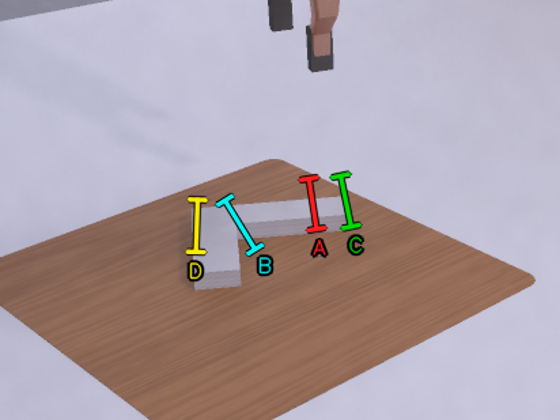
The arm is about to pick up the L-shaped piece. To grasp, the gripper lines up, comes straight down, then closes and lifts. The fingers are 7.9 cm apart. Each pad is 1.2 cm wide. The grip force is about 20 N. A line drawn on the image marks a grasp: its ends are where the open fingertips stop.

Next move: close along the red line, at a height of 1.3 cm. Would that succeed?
No
